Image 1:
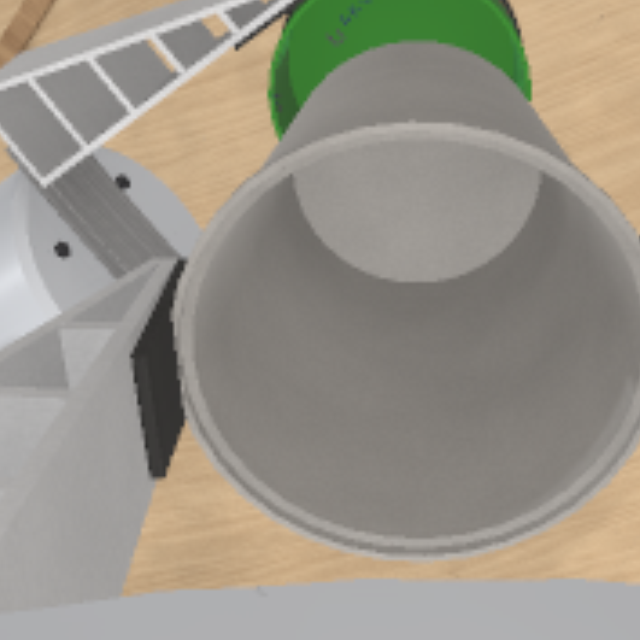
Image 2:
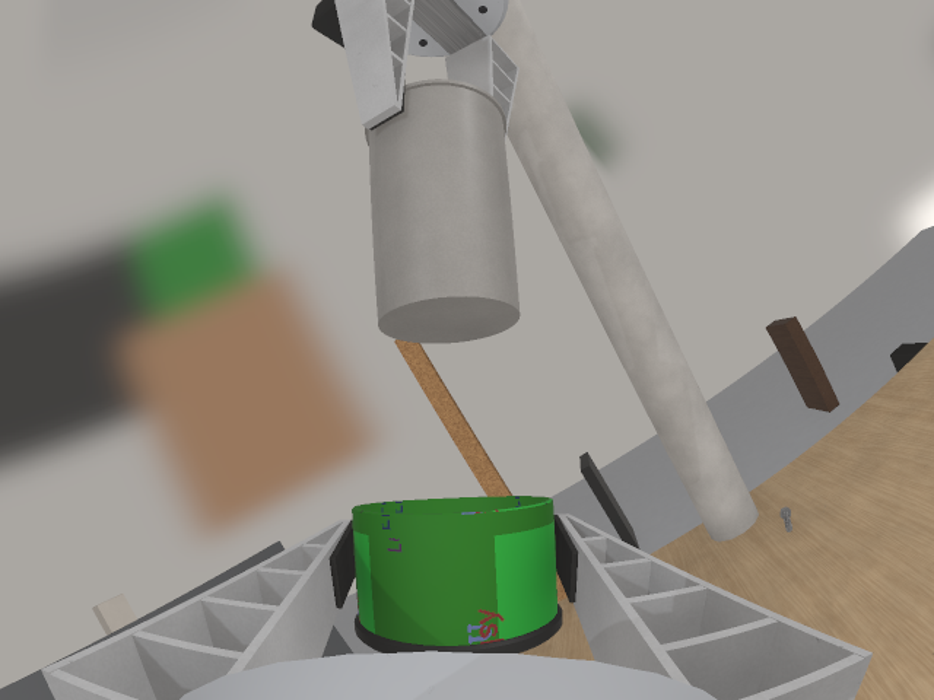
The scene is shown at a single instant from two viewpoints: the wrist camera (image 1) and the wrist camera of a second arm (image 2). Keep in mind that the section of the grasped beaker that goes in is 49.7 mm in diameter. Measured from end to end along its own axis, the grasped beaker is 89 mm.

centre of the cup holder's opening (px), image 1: [399, 94]
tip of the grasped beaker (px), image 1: [417, 166]
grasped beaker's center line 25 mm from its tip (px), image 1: [417, 205]
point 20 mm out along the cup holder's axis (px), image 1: [398, 116]
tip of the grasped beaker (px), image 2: [449, 323]
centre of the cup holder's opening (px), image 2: [452, 504]
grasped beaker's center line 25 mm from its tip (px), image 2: [444, 259]
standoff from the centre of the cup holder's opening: 61.6 mm
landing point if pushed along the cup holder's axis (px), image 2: [457, 502]
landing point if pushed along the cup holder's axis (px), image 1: [416, 89]

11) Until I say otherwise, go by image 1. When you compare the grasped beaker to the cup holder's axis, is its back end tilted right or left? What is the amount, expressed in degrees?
0°

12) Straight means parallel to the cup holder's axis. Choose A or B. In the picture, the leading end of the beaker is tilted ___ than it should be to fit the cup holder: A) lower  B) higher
A

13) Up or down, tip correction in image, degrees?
Up 2°

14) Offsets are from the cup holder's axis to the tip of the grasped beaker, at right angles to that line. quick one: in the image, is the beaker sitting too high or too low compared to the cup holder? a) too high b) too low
a

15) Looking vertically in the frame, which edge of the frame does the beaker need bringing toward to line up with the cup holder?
The bottom edge

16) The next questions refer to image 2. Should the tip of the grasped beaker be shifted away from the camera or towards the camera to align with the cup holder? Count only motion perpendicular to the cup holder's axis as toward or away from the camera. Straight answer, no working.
towards
